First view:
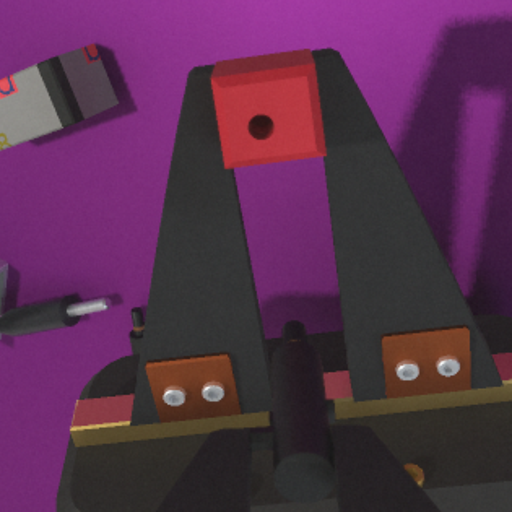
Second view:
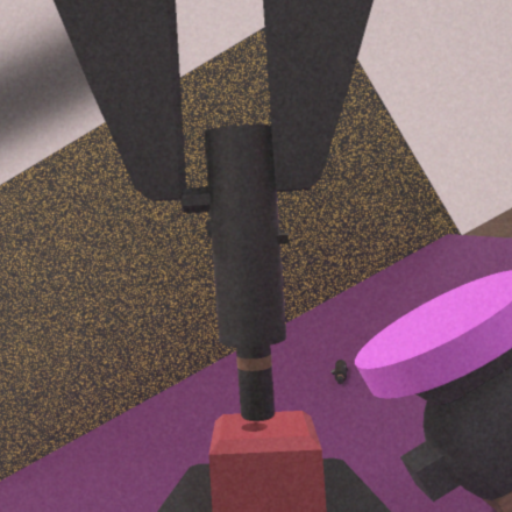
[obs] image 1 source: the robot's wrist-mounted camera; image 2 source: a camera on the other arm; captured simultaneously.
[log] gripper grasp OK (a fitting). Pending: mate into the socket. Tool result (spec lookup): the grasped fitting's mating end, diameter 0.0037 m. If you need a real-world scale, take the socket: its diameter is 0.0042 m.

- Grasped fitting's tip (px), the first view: (293, 330)
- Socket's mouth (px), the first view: (261, 127)
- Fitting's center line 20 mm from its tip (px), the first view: (300, 417)
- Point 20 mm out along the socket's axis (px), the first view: (260, 166)
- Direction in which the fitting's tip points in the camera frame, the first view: [0.03, -0.29, 0.96]
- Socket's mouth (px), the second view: (254, 427)
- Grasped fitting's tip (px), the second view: (258, 415)
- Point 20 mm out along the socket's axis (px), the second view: (245, 300)
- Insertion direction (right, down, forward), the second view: [0.07, 1.00, -0.03]
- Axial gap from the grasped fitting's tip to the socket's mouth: 11.0 mm
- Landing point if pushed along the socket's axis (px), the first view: (291, 296)
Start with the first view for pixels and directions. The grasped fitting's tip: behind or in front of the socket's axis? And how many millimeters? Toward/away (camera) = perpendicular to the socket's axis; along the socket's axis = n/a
29.4 mm behind
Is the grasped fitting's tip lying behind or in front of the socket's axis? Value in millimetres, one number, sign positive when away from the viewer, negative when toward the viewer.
29.4
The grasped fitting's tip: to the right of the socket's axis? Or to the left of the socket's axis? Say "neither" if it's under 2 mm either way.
Right
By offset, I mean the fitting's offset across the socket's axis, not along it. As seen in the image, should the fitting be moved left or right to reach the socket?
Left
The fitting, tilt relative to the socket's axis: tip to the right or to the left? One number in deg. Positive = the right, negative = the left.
0
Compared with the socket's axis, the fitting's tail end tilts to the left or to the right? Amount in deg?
0°
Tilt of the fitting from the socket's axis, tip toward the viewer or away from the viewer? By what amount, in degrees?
4° toward
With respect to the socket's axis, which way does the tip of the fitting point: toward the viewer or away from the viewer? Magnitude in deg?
4° toward
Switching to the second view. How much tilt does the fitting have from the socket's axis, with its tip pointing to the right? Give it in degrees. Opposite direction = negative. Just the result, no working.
0
